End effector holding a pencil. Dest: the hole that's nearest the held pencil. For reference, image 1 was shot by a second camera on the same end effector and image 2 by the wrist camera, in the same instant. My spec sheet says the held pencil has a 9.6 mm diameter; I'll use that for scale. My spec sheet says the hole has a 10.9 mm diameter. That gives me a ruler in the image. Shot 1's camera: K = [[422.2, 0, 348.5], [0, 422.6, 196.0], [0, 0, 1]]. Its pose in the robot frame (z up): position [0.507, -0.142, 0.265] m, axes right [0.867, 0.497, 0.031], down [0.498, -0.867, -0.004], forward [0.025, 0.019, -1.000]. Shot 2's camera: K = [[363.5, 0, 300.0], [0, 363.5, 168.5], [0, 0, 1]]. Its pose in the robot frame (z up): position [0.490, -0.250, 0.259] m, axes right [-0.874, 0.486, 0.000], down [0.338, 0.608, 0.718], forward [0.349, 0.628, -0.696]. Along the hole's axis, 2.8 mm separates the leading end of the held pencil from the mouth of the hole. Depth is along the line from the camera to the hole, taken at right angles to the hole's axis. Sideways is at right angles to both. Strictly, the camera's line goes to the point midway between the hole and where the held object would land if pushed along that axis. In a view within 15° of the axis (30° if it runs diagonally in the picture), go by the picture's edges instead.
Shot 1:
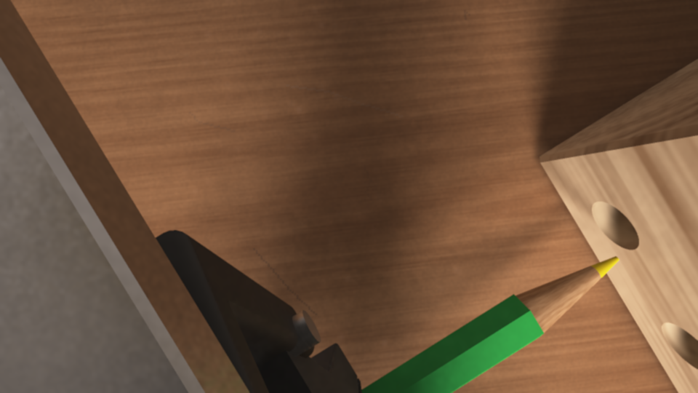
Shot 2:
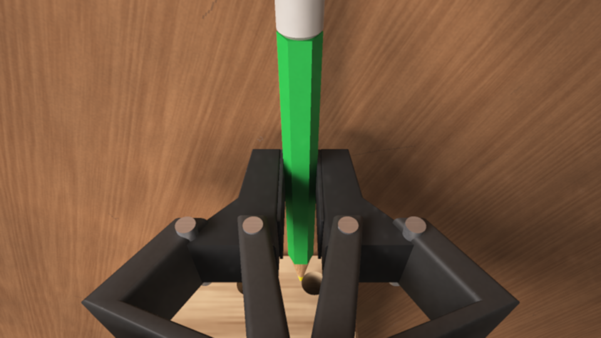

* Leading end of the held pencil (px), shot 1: [617, 258]
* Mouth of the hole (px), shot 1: [614, 225]
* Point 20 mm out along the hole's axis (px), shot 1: [526, 280]
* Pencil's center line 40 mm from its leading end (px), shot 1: [440, 369]
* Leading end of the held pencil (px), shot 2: [300, 279]
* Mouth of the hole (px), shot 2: [314, 283]
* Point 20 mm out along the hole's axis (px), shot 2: [315, 258]
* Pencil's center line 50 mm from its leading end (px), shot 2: [300, 207]
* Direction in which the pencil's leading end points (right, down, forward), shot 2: [0.00, 0.69, 0.73]
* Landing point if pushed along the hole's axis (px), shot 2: [300, 283]
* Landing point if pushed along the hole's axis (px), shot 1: [629, 250]
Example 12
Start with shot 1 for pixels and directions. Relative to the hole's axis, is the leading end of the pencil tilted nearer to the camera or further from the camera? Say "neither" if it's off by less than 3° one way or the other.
neither
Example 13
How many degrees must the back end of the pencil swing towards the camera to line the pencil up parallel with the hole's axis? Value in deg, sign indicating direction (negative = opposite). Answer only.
-1
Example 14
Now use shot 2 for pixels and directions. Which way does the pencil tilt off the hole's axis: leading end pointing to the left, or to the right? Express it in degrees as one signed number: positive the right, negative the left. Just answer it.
0
